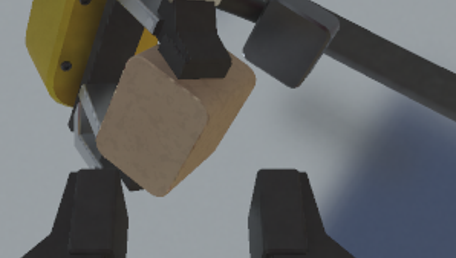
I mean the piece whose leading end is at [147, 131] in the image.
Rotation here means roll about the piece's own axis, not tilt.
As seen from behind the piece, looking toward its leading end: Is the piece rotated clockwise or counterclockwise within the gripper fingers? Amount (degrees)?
Counterclockwise, 2°
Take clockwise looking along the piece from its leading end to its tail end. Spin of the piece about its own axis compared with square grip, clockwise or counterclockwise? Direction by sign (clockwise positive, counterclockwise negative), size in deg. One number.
2
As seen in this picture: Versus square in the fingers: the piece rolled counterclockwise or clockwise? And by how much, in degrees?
Clockwise, 2°
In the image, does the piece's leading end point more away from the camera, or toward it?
Toward
